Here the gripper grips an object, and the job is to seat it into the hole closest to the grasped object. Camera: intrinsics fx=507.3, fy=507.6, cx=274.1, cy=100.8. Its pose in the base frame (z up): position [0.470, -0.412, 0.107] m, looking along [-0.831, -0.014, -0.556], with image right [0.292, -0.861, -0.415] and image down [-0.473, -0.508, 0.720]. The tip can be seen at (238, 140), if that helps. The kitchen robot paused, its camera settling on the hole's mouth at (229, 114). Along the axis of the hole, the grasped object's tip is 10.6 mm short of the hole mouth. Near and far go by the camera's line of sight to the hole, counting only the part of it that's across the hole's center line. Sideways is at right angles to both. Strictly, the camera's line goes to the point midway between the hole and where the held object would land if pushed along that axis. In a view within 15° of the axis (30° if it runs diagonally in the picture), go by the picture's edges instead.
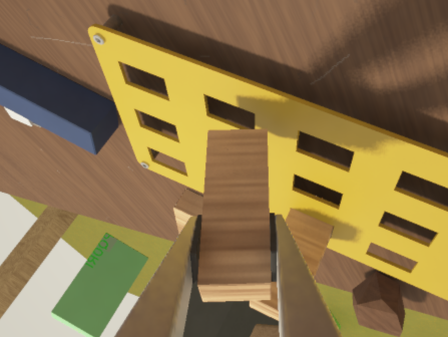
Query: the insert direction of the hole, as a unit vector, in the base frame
[0.00, 0.00, -1.00]
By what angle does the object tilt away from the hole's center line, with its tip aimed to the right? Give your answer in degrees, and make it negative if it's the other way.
-23.8
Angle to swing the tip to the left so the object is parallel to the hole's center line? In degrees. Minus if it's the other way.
-23.8
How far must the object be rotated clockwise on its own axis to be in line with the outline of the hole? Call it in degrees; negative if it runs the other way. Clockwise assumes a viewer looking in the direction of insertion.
+1.3
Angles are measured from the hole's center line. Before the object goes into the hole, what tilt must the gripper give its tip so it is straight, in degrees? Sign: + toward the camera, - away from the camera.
+11.2°
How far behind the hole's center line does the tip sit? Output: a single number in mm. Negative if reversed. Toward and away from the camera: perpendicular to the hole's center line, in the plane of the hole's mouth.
-6.3
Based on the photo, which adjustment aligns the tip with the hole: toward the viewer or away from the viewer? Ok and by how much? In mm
6.3 mm away
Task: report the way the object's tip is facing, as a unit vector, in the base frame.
[-0.17, 0.41, -0.90]
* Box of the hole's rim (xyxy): [203, 93, 255, 135]
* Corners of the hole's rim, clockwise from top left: (203, 93), (254, 113), (255, 135), (206, 116)
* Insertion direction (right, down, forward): [0.42, -0.72, 0.56]
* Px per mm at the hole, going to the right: 2.6
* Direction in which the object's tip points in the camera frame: [-0.03, -0.78, 0.63]
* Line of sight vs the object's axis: 55.3°
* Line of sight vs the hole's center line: 60.2°
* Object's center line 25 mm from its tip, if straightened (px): (204, 197)
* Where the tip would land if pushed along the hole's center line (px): (251, 118)
